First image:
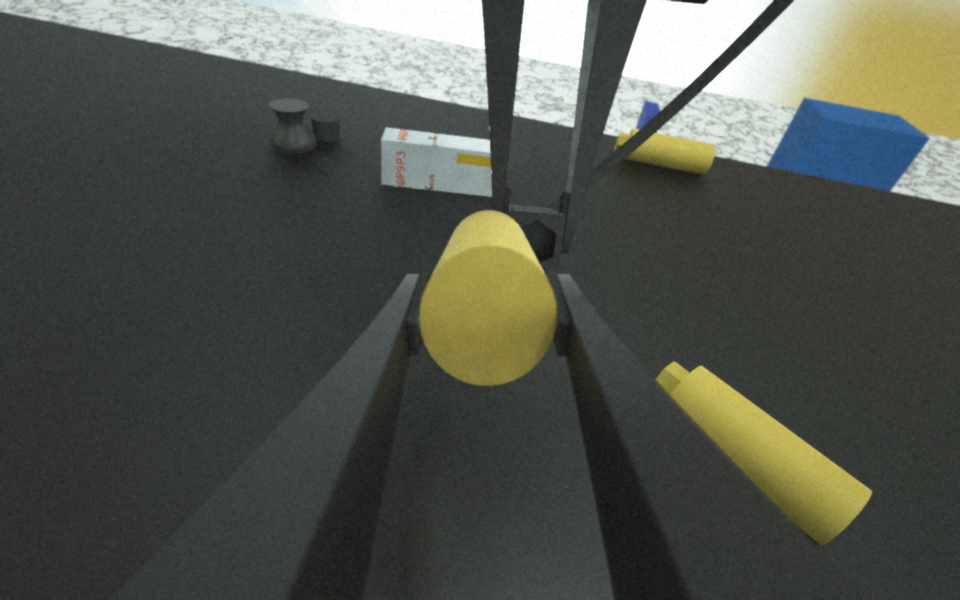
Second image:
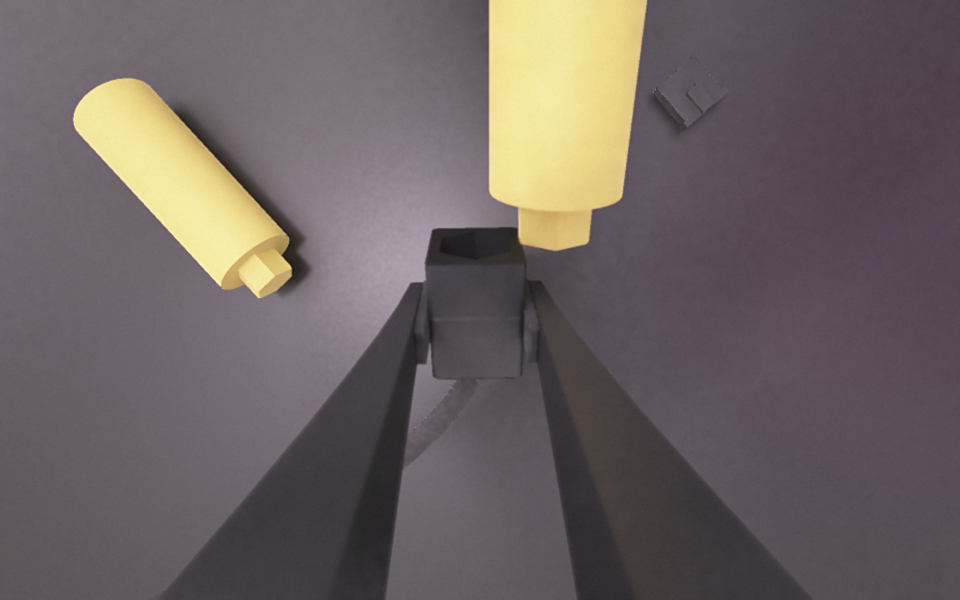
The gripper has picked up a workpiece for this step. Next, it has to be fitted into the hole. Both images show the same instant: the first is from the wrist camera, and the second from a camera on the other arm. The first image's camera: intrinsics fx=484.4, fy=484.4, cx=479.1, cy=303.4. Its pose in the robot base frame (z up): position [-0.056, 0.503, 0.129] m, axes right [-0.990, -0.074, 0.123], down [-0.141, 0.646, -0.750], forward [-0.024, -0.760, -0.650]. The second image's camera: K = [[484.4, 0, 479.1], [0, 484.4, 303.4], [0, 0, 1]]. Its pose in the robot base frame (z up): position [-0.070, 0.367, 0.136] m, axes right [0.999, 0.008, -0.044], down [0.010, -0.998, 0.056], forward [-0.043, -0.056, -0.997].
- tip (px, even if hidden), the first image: (487, 248)
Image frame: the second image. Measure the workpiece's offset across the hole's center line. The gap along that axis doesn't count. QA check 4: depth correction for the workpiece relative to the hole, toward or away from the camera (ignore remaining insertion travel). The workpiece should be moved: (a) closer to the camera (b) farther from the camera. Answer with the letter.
a
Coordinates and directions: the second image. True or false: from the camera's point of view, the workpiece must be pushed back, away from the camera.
False
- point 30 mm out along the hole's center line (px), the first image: (545, 261)
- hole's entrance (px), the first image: (534, 243)
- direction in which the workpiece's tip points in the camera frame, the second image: [0.01, 0.89, 0.46]
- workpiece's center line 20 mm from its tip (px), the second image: (558, 127)
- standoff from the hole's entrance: 0.1 mm
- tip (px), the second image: (551, 237)
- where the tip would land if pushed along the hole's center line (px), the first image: (487, 248)
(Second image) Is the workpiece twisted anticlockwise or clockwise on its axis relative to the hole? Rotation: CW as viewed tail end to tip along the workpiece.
clockwise
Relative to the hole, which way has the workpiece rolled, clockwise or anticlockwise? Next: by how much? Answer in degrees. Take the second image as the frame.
3° clockwise
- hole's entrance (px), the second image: (475, 244)
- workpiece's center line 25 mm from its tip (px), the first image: (487, 263)
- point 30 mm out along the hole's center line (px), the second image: (472, 64)
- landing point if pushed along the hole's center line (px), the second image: (551, 238)
